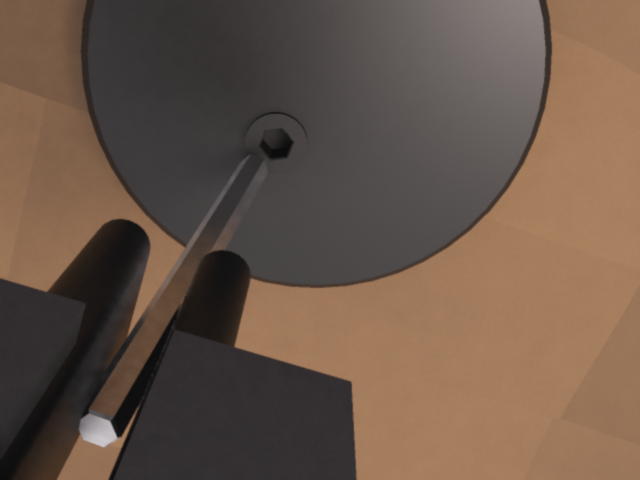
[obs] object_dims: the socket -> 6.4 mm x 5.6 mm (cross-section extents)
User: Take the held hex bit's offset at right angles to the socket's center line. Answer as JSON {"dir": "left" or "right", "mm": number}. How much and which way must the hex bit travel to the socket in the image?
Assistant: {"dir": "right", "mm": 3.4}
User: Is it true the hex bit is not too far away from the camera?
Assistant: No
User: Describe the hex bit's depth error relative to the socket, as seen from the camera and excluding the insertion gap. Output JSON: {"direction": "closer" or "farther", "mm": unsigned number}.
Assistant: {"direction": "farther", "mm": 4.3}
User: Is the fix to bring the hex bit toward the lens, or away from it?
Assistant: Toward the lens, 4.3 mm.
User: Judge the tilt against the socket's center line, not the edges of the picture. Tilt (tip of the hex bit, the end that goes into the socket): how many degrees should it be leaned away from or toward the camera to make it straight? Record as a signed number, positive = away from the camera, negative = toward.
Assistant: 7°
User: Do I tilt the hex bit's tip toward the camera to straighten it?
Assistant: No.
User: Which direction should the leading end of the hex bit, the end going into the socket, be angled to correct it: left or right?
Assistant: left
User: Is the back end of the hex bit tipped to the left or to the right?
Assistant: left
